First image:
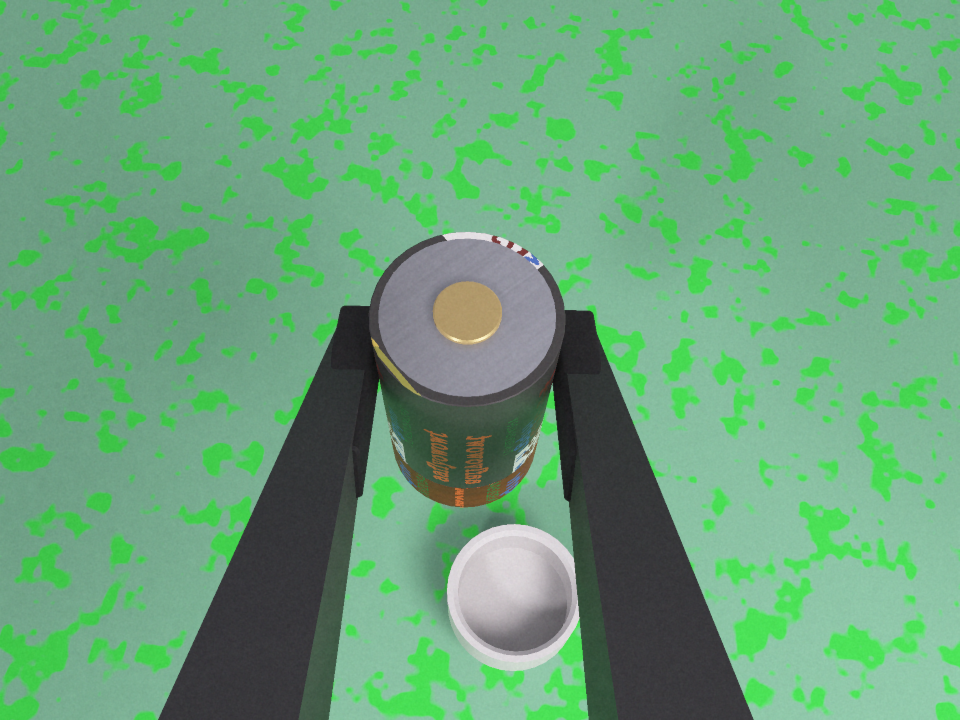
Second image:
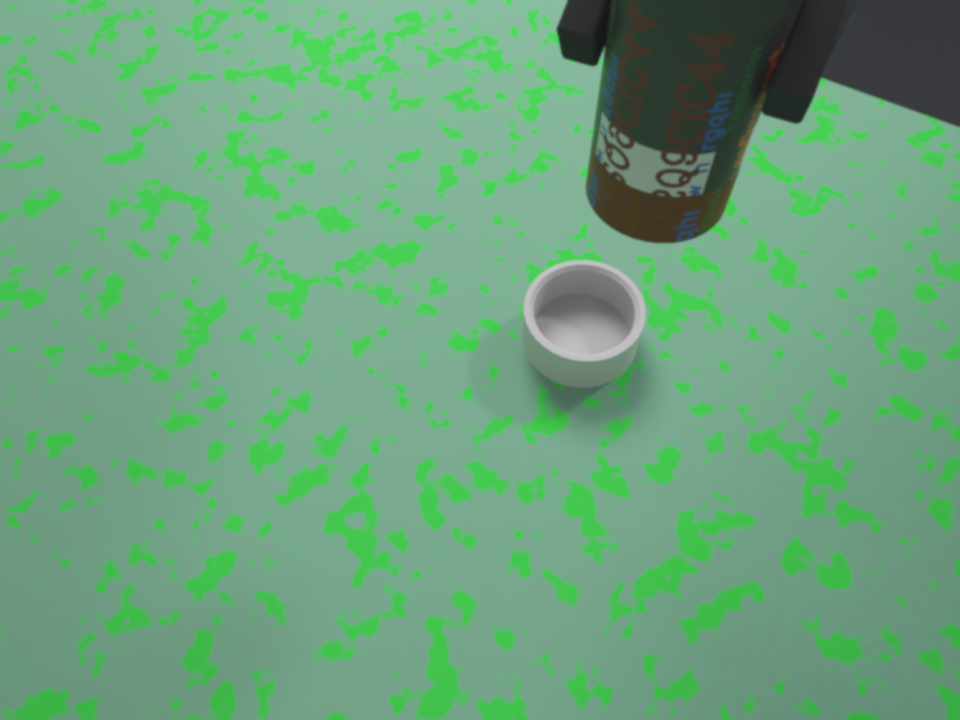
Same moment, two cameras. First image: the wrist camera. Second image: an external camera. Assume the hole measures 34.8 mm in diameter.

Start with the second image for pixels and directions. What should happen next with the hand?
Move the held object 12.9 mm to the left and 19.7 mm away from the viewer. Then push it straight in.
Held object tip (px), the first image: (464, 437)
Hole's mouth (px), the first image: (515, 590)
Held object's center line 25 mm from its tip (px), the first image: (465, 396)
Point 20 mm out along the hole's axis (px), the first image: (519, 575)
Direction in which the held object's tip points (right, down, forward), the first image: [-0.02, 0.42, 0.91]
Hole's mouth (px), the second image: (584, 308)
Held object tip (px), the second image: (655, 191)
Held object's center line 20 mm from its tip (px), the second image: (672, 123)
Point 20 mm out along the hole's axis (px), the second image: (590, 273)
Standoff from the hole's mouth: 81.8 mm
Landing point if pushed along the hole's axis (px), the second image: (612, 364)
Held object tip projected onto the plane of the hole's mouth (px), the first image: (462, 535)
